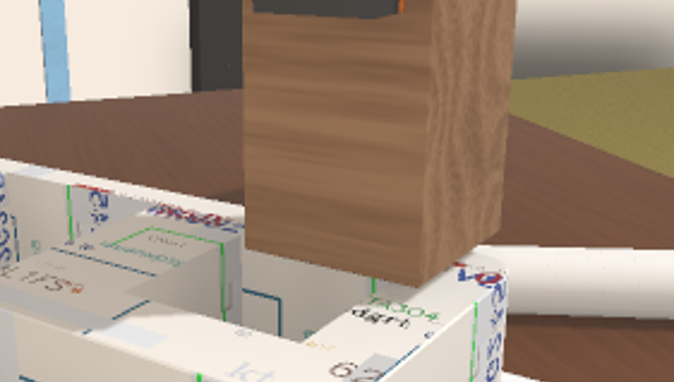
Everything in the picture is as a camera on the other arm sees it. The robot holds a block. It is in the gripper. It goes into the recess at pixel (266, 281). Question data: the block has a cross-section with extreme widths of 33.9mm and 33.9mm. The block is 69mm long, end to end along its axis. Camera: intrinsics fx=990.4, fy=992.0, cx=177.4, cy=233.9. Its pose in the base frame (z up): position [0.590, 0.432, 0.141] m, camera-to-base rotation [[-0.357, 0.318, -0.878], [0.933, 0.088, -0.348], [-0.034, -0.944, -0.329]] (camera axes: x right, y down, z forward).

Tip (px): (373, 239)
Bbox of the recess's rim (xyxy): [122, 234, 406, 343]
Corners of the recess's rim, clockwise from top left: (122, 292), (241, 234), (406, 271), (300, 343)
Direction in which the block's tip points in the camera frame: [0.03, 0.94, 0.33]
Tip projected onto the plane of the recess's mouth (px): (373, 252)
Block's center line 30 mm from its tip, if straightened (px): (379, 76)

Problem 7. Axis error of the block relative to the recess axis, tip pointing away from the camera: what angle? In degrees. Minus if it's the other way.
0

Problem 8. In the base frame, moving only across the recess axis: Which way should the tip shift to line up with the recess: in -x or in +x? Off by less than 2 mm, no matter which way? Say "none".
+x

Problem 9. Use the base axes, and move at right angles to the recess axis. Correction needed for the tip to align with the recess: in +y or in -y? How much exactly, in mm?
-y, 14.9 mm

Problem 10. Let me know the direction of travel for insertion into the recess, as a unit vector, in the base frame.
[0.00, 0.00, -1.00]

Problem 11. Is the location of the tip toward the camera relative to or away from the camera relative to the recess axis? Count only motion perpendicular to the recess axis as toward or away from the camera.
Away

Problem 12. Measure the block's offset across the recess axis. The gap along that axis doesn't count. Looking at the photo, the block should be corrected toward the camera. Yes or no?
Yes

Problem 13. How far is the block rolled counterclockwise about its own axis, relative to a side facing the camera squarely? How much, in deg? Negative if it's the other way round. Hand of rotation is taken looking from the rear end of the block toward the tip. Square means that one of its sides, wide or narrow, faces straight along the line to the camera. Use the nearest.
-27

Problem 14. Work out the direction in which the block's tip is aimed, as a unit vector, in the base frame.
[0.00, 0.00, -1.00]

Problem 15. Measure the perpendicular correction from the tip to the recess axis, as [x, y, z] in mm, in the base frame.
[19.1, -14.9, 0.0]
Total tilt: 0°
